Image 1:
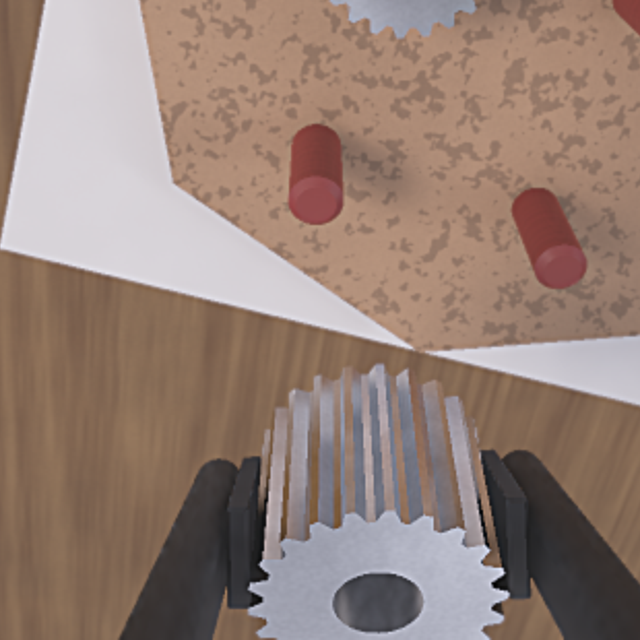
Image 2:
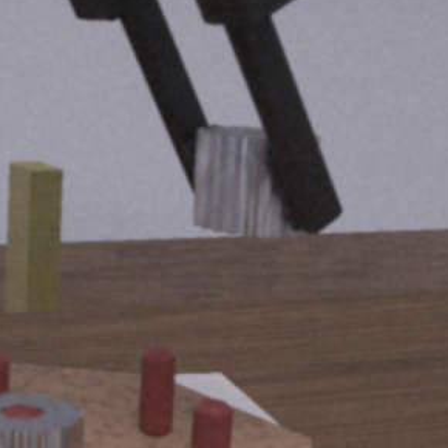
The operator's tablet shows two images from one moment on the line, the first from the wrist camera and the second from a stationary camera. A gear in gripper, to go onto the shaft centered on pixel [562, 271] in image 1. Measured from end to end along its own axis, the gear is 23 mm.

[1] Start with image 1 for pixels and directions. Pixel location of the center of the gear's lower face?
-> (370, 448)
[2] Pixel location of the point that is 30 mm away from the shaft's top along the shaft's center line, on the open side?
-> (613, 388)
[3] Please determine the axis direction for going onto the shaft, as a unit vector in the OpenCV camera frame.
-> [-0.03, -0.44, 0.90]
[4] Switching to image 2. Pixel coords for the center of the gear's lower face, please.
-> (252, 226)
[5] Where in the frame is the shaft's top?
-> (159, 350)
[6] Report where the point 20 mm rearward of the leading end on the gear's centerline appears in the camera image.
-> (257, 144)
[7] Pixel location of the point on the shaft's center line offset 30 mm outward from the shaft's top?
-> (164, 243)
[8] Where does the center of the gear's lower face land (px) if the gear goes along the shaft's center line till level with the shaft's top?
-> (242, 387)
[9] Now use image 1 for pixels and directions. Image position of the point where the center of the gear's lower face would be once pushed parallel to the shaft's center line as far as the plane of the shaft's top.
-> (358, 274)
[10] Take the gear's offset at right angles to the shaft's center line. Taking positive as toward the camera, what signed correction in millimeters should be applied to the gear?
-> -10 mm
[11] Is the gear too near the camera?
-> Yes
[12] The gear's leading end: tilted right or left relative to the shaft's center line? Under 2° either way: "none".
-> none
